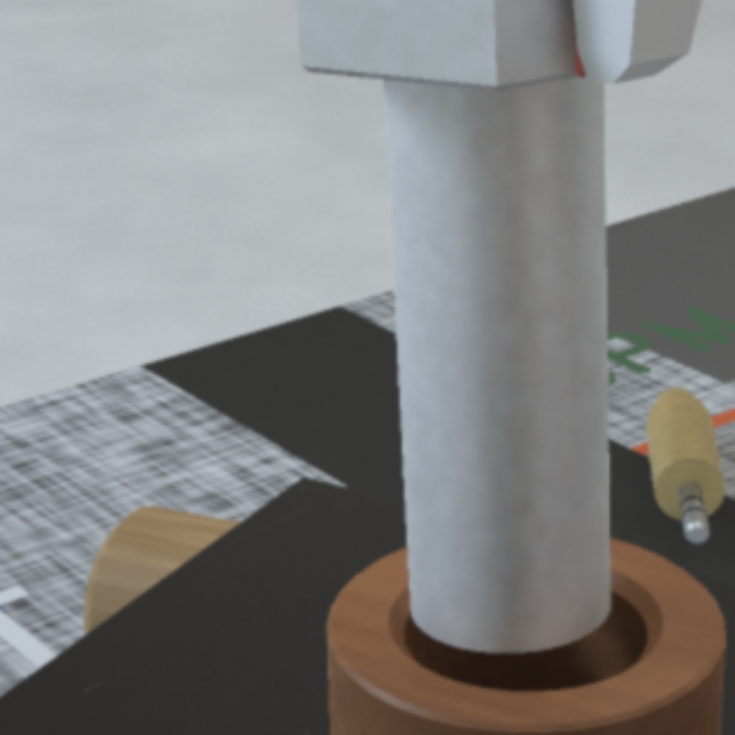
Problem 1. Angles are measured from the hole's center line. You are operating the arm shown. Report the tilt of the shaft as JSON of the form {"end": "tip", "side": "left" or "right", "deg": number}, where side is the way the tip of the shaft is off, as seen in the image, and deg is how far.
{"end": "tip", "side": "right", "deg": 2}
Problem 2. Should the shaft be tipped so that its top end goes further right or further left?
right
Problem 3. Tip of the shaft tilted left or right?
Right
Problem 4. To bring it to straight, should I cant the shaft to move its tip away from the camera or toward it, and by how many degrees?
Tip away from the camera, 3°
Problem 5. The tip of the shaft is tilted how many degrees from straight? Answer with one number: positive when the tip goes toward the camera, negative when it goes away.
+3°
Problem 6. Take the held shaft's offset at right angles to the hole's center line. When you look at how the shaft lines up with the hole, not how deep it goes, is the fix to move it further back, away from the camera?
Yes
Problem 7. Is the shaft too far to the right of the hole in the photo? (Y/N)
N
